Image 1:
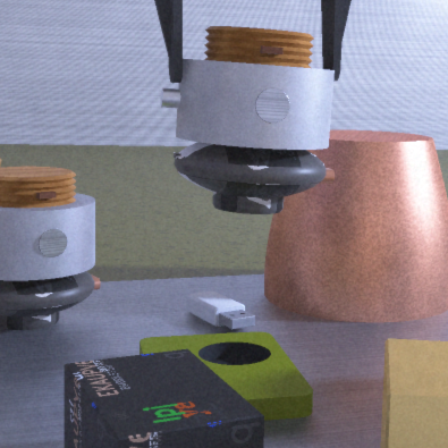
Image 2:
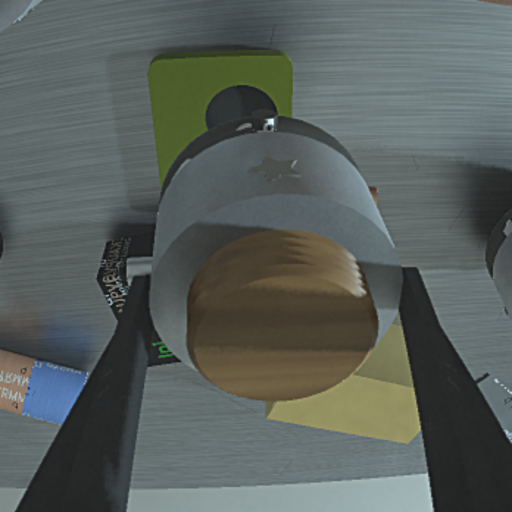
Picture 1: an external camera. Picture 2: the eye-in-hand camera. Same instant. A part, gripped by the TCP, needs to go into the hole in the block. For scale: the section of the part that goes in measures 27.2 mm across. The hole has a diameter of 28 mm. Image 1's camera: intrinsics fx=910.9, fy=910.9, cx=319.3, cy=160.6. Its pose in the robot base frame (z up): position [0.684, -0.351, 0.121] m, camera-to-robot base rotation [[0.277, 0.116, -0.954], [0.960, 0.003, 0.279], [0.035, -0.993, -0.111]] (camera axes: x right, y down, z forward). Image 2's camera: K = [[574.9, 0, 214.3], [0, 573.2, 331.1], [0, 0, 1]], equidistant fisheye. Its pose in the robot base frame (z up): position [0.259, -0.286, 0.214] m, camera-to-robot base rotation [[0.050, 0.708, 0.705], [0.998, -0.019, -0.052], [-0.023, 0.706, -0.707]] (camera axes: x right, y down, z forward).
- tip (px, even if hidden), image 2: x=258, y=182
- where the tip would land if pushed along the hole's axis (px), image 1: x=244, y=349
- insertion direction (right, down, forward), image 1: [-0.03, 0.99, 0.11]
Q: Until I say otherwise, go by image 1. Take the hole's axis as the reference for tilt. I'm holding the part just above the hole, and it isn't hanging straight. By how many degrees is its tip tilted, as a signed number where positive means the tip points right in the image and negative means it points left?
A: -2°
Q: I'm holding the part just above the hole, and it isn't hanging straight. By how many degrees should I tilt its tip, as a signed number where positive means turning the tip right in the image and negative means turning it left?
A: 2°
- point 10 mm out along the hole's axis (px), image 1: x=235, y=327
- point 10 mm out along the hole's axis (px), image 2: x=242, y=129
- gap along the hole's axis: 55.8 mm
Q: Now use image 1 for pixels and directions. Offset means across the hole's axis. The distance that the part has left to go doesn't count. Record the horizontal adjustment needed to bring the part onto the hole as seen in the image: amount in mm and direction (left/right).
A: 3.6 mm left
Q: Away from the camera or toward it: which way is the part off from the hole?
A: away
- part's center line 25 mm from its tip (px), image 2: x=266, y=229
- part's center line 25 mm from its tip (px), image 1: x=252, y=143
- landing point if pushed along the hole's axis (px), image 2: x=252, y=111
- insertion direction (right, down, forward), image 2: [0.02, -0.71, 0.71]
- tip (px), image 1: x=247, y=208
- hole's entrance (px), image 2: x=241, y=118
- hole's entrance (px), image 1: x=234, y=353
